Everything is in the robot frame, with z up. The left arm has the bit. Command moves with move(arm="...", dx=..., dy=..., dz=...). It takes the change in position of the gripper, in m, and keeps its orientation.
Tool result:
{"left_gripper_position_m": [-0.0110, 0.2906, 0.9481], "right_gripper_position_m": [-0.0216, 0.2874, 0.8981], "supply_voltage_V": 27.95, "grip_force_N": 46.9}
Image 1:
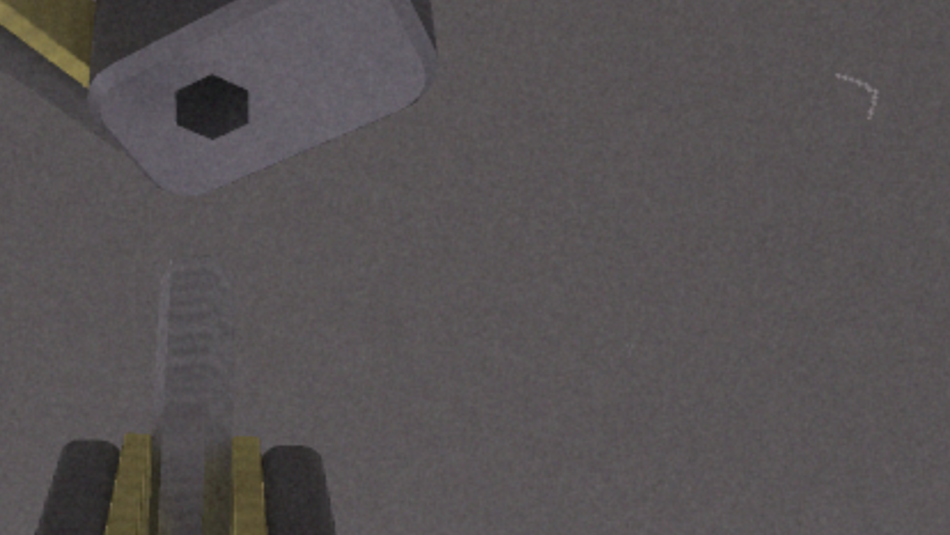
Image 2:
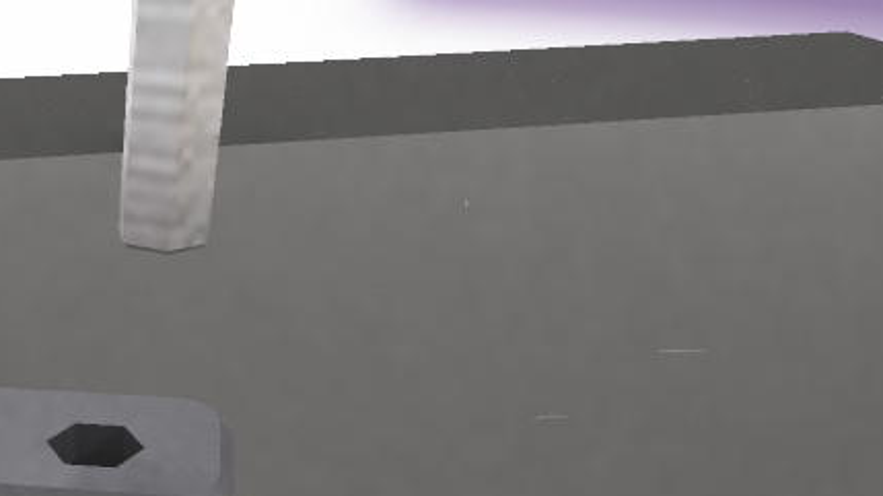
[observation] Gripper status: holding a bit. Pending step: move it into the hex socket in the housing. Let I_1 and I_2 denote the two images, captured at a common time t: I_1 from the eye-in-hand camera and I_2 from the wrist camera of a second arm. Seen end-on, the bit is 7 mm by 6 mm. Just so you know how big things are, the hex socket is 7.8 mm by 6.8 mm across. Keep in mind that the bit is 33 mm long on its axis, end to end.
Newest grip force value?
46.9 N
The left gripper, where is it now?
[-0.0110, 0.2906, 0.9481]
